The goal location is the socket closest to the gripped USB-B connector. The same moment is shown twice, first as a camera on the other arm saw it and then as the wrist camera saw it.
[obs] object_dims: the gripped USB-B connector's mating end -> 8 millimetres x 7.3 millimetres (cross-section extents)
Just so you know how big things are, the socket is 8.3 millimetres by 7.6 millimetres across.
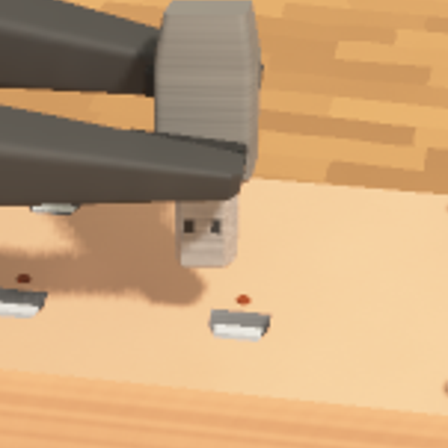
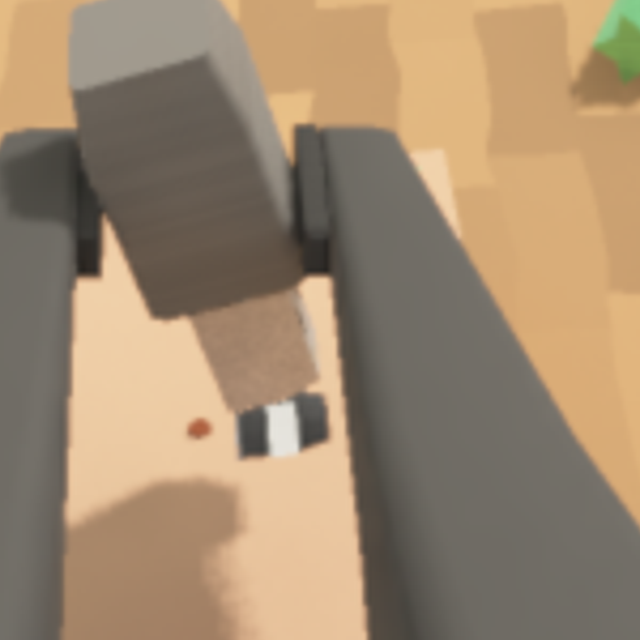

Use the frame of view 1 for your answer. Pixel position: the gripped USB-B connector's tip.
(205, 259)
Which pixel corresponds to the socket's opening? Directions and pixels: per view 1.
(238, 325)
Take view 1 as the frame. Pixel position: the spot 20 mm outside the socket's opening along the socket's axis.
(250, 192)
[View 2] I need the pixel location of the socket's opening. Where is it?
(281, 422)
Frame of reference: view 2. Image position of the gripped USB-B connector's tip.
(273, 368)
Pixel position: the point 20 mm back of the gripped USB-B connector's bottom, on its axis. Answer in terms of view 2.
(194, 171)
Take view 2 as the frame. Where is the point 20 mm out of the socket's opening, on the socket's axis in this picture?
(254, 219)
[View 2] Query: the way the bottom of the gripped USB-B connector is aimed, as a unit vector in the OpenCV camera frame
[0.32, 0.74, 0.59]
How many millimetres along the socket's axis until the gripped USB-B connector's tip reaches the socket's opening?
9.7 mm
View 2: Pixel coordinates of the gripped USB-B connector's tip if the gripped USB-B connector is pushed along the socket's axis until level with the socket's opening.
(285, 464)
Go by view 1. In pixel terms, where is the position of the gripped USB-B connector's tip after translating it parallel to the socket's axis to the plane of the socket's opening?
(200, 321)
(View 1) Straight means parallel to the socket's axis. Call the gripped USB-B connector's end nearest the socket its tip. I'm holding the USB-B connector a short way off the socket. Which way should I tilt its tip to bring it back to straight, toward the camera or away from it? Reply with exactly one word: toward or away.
away
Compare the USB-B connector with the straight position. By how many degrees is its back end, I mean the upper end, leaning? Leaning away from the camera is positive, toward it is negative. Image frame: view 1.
+10.9°
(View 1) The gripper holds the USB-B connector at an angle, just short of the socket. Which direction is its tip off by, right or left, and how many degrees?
Right, 3.3 degrees
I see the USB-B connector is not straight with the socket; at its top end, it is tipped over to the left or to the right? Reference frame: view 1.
It is tipped to the left.
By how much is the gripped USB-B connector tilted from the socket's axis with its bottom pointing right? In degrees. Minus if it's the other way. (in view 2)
10.7
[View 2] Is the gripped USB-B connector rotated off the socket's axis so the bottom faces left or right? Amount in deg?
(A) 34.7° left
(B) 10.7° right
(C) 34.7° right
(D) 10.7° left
B
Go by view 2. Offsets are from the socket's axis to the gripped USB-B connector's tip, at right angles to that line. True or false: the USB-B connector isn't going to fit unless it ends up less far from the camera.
False
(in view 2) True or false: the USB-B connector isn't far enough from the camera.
True
